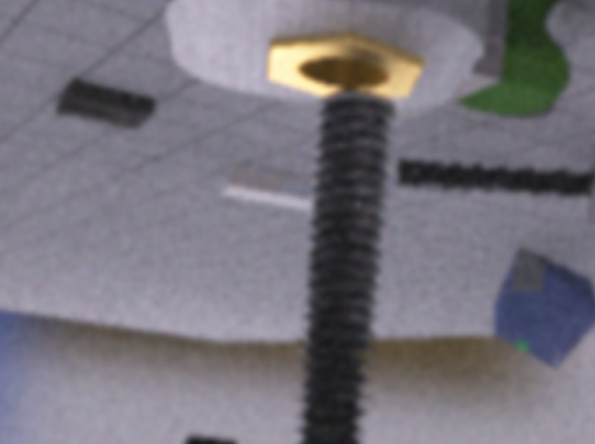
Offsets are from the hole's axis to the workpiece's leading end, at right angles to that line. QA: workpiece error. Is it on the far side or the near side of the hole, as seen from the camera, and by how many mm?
Far side, 4.5 mm

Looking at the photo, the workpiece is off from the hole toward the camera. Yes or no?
No

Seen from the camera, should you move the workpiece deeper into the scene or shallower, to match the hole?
Shallower

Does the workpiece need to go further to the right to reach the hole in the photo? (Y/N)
N
